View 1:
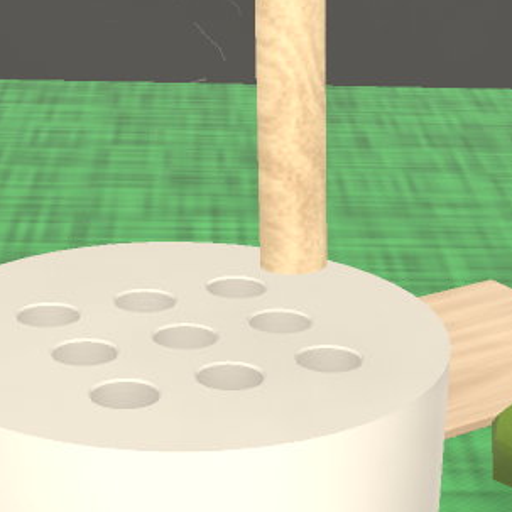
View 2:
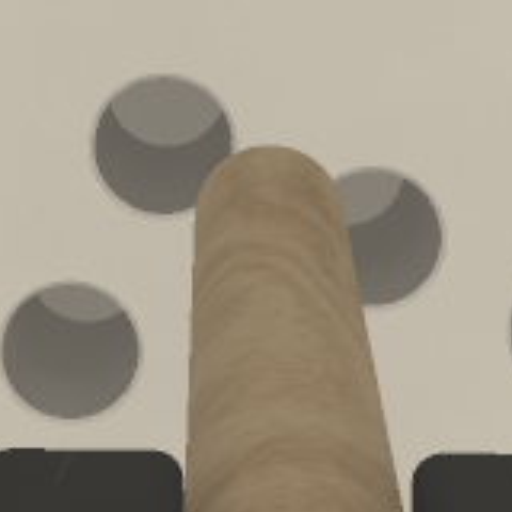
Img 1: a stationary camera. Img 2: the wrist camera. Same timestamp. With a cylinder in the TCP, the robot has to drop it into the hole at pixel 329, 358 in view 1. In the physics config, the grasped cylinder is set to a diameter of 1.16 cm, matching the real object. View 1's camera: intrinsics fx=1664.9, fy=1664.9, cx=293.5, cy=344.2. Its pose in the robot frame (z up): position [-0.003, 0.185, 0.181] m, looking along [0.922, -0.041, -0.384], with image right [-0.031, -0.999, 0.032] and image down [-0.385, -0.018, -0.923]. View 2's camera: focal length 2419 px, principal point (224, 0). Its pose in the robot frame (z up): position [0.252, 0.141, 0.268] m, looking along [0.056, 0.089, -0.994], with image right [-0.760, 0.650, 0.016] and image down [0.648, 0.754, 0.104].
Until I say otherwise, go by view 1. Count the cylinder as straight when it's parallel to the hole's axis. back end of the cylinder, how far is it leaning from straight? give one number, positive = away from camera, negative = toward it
+3.0°
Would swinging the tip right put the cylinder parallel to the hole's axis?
No
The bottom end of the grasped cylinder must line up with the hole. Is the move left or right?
Right
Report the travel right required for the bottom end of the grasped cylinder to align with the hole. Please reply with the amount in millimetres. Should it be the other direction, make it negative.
7.0
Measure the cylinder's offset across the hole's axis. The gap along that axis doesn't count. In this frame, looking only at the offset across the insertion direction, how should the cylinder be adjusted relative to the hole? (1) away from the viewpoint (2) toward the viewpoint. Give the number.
1
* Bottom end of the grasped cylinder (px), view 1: (293, 264)
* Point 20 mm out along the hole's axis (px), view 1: (333, 254)
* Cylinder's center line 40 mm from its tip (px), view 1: (290, 34)
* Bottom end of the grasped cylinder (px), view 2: (269, 217)
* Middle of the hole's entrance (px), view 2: (163, 146)
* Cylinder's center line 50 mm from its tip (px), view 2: (287, 443)
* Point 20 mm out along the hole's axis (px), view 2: (161, 189)
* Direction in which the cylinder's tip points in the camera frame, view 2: [0.00, -0.17, 0.99]
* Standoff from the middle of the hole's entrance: 19.7 mm
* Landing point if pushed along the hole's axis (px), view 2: (261, 173)
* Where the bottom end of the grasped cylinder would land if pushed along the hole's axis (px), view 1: (289, 368)
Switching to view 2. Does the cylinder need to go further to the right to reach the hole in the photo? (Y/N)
N
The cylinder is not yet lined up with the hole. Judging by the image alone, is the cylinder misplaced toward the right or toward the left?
Toward the right
